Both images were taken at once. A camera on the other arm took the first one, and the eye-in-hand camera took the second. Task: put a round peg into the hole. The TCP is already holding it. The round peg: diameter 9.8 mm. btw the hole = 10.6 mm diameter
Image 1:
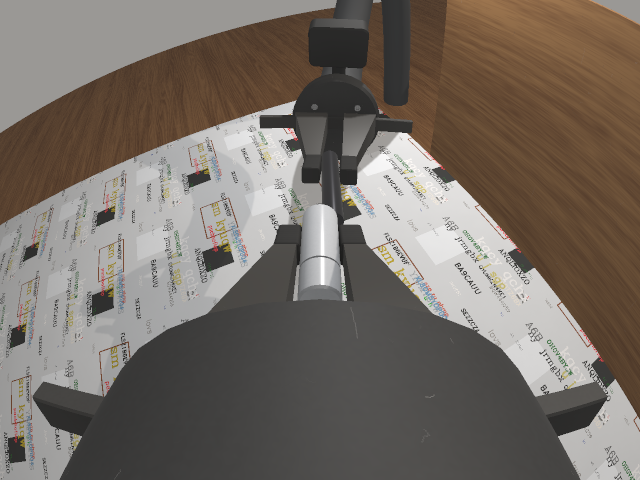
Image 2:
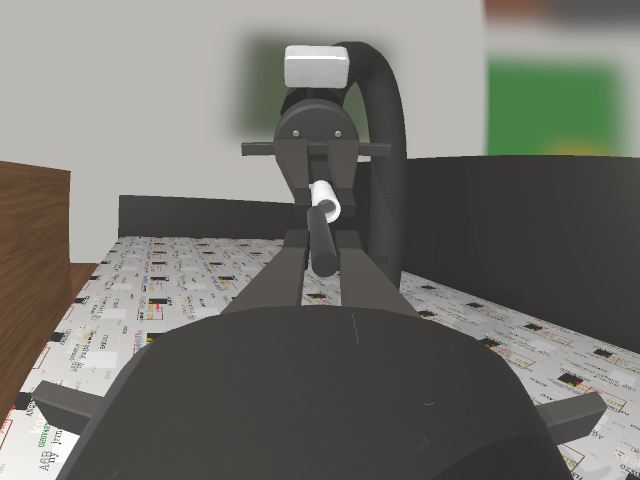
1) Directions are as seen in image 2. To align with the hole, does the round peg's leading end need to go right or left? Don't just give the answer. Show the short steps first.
Tip at [315, 214], hole at [326, 209]
Gap along the axis ≈ 1.0 mm
Pushed straight in, it lands at [315, 213]
Its miss has a component of 11.4 px left
Scale that way ≈ 1.85 px/mm
Offset = 11.4 / 1.85 = 6.2 mm
Answer: right
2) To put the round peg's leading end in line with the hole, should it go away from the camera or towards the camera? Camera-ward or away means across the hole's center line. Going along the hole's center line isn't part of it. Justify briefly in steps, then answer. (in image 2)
Image 2: tip at [315, 214], hole at [326, 209]
Image 1: tip at [333, 221], hole at [319, 218]
Let g be the gap along the axis, d the offset away from image 2's camera, and s the offset to the right in image 2
s ≈ -6.2 mm
In image 2 it looks 0.8 mm out along the axis: 0.27 g + 0.96 d + 0.06 s = 0.8
In image 1 it looks -1.3 mm out along the axis: 0.58 g - 0.79 d + 0.2 s = -1.3
Solving: g = 1.1 mm, d = 0.9 mm
Answer: towards
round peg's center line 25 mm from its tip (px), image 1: [331, 192]
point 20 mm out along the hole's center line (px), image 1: [319, 194]
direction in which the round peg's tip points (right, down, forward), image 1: [0.00, 0.63, -0.78]
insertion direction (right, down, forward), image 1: [0.00, 0.63, -0.78]
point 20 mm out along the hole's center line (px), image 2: [329, 220]
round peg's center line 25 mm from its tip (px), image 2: [318, 229]
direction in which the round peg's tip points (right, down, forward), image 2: [-0.06, -0.34, 0.94]
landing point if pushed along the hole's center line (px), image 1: [333, 223]
